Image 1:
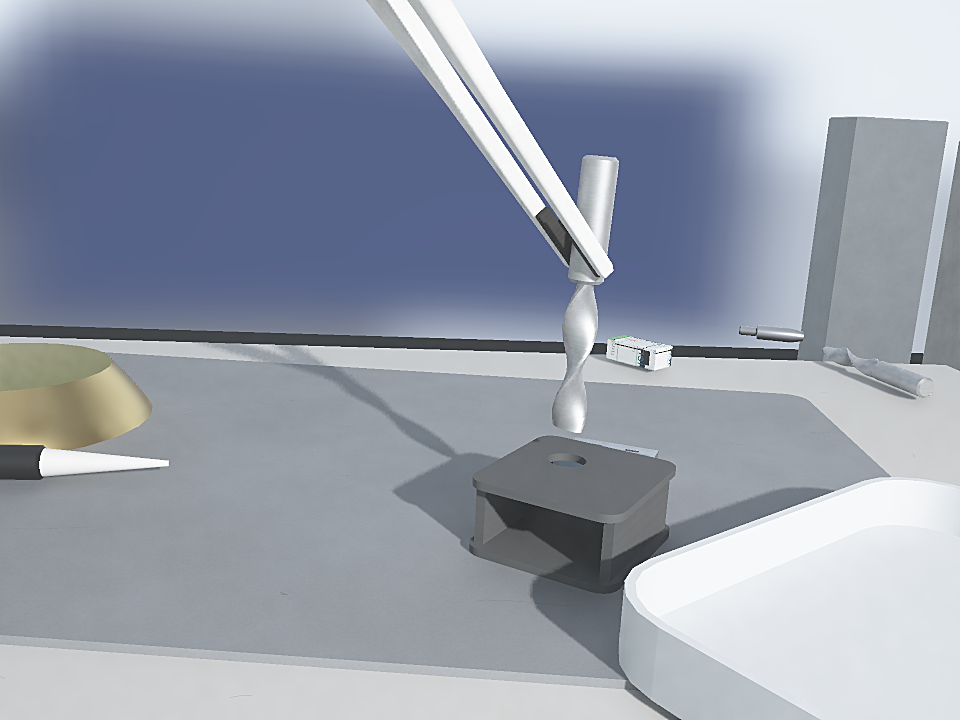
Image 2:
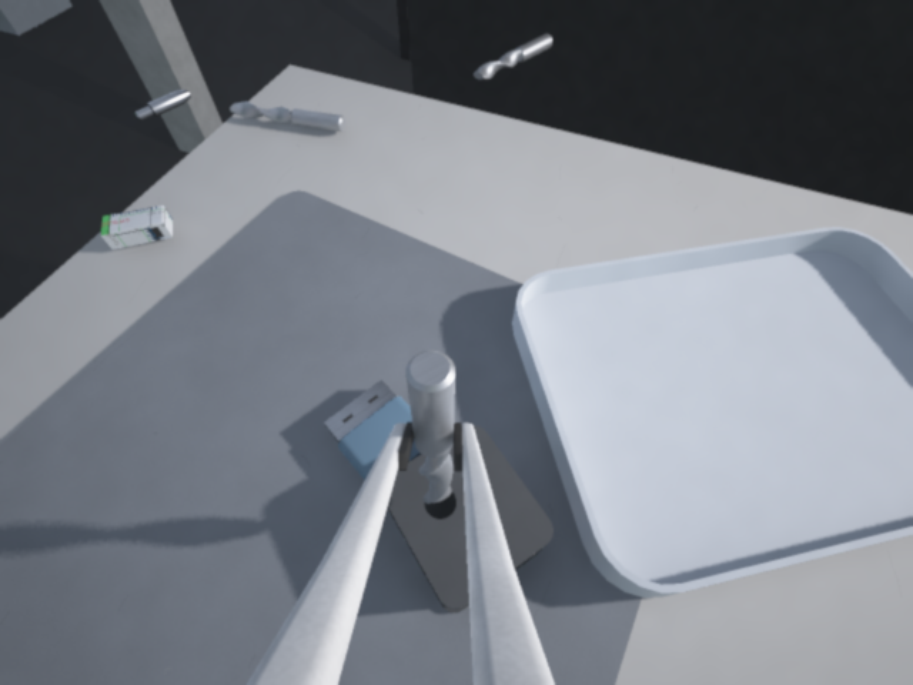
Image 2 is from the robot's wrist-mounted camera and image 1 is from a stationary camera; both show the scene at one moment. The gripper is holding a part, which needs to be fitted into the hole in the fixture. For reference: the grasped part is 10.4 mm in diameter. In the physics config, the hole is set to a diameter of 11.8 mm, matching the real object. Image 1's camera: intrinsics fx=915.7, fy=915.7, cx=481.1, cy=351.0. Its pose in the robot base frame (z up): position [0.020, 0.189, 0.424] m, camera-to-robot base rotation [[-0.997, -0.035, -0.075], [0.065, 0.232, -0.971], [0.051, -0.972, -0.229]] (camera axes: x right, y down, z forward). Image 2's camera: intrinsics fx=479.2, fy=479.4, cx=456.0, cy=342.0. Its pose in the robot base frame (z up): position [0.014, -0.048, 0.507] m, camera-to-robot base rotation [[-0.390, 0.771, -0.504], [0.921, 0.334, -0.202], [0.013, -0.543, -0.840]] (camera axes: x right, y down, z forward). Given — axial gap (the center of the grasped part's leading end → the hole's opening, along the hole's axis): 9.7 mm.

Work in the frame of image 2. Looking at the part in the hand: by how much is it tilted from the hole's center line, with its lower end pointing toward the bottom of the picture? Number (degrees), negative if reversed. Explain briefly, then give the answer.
Lower end at (437, 495)
50 mm back along its center line: (433, 431)
If it were straight, that would be at (433, 441)
The difference has a component of 10.0 px toward the top of the picture
At about 3.68 px/mm, that's 10.0 / 3.68 = 2.7 mm
Its tail end leans asin(2.7 / 50) = 3° that way, so its lower end points toward the bottom of the picture
Answer: 3
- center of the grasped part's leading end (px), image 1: (567, 428)
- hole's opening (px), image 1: (566, 459)
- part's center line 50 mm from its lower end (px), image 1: (587, 262)
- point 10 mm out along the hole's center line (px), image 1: (569, 428)
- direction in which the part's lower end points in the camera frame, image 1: [-0.10, 0.97, 0.21]
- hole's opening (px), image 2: (440, 502)
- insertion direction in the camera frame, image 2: [-0.01, 0.54, 0.84]
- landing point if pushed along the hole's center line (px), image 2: (437, 502)
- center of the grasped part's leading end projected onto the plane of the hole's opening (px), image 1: (564, 458)
